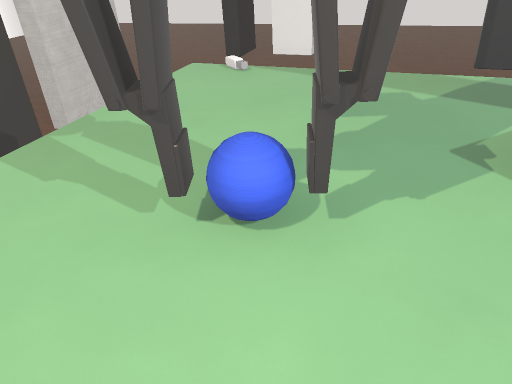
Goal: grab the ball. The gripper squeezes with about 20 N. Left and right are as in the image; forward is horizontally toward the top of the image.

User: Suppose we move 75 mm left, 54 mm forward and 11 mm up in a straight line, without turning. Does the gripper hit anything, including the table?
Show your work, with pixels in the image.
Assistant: Path of the gripper's tip: [248, 183] to [120, 126]
Height above the table: 20 mm to 31 mm
After 7 mm, a finger hits the ball at [295, 176].
Answer: Yes
